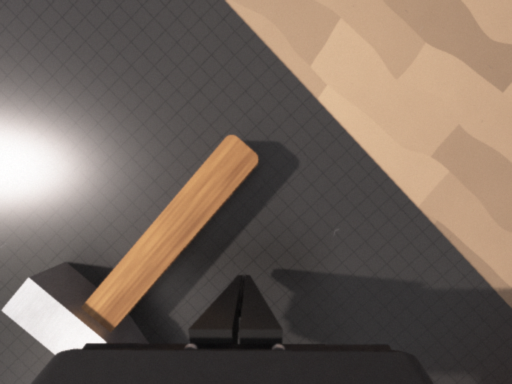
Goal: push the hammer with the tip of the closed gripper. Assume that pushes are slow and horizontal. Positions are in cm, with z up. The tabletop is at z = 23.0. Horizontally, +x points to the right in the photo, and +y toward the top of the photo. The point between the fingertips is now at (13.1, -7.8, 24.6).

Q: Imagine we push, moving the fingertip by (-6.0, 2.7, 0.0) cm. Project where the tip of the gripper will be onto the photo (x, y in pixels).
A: (148, 236)

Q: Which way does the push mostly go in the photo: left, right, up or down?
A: left

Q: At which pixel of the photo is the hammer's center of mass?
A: (93, 317)

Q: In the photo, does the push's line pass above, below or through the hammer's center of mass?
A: Above it

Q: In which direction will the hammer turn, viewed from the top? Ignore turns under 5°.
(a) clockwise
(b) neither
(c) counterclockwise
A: c
